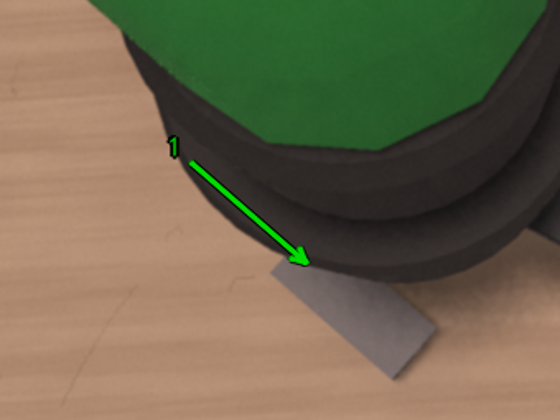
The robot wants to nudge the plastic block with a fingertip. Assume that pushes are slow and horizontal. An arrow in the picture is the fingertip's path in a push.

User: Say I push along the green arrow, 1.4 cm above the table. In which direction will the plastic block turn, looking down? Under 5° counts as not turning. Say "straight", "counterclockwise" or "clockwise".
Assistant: straight
